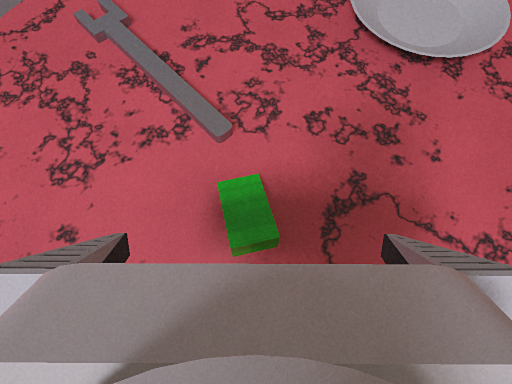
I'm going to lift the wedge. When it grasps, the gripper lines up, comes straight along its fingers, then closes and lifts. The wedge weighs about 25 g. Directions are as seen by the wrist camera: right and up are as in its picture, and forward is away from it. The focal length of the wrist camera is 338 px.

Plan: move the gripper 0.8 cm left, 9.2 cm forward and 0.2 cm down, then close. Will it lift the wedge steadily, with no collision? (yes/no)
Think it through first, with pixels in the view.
Open fingertips: (167, 225) and (320, 226)
Their height above the table: 2.2 cm
Way in: clear.
The fingers overlap it by 0.7 cm from their tips.
Width at the pads: 3.4 cm
Once gripped, the pads press on it about 10° from head-on.
Weight: about 25 g
Center of mass: (248, 219)
The pads can hold that.
Answer: yes

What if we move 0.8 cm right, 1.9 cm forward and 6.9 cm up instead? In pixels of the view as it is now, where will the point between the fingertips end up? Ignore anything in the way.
(272, 91)
